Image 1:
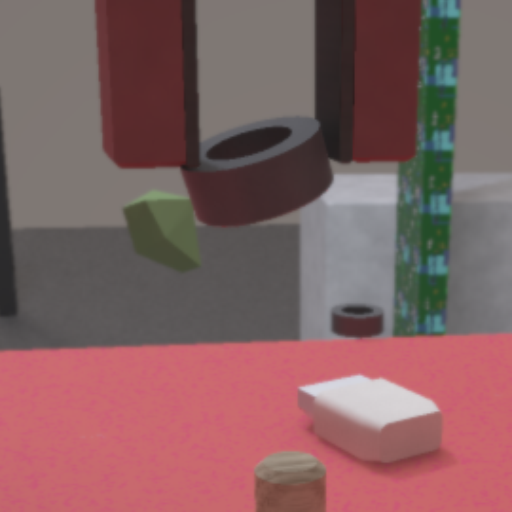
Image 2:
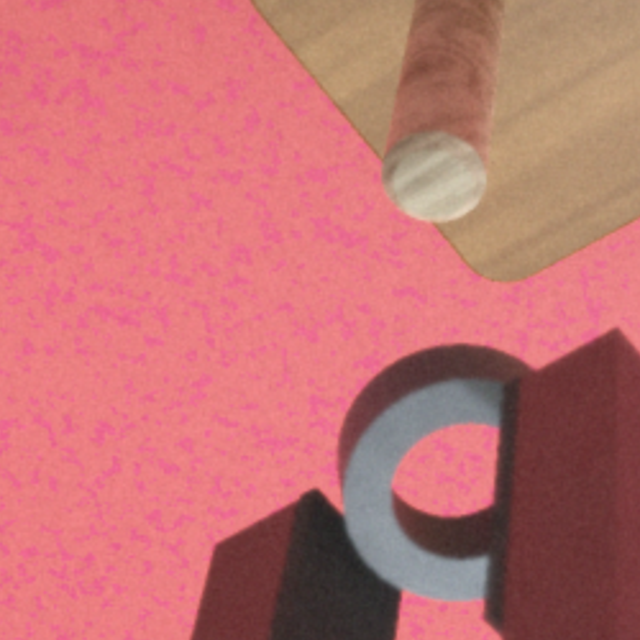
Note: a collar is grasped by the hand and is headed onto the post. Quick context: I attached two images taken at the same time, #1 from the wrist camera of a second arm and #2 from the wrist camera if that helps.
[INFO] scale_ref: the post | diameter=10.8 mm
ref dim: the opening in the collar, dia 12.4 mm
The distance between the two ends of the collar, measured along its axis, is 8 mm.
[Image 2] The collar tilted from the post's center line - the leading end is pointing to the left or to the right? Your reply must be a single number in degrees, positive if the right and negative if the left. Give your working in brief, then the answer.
Leading end at [454, 451]
10 mm back along its center line: [469, 503]
If it were straight, that would be at [445, 529]
The difference has a component of 20.3 px to the right
At about 12.32 px/mm, that's 20.3 / 12.32 = 1.6 mm
Its tail end leans asin(1.6 / 10) = 9° that way, so its leading end points to the left
Answer: -9

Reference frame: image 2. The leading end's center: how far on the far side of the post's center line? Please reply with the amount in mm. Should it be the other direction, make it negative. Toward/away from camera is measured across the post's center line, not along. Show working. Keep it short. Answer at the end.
Image 2: leading end at [454, 451], post at [432, 184]
Image 1: leading end at [265, 197], post at [290, 461]
Let g be the gap along the axis, d the offset away from image 2's camera, and s the offset to the right in image 2
s ≈ 5.3 mm
In image 2 it looks 22.3 mm out along the axis: 0.53 g + 0.85 d - 0.02 s = 22.3
In image 1 it looks 37.2 mm out along the axis: 0.92 g + 0.34 d + 0.18 s = 37.2
Solving: g = 38.5 mm, d = 2.3 mm
Answer: 2.3

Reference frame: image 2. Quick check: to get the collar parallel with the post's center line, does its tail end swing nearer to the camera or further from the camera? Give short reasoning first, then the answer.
Leading end at [454, 451]
10 mm back along its center line: [469, 503]
If it were straight, that would be at [445, 529]
The difference has a component of 24.5 px nearer to the camera
At about 9.27 px/mm, that's 24.5 / 9.27 = 2.6 mm
Its tail end leans asin(2.6 / 10) = 15° that way, so its leading end points further from the camera
Answer: Further
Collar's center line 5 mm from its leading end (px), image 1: [255, 163]
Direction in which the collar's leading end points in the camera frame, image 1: [0.24, 0.84, 0.48]
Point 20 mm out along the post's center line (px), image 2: [414, 296]
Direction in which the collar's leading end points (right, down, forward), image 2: [-0.13, -0.36, 0.92]
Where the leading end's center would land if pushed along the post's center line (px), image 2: [481, 212]
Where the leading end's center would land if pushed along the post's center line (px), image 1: [267, 449]
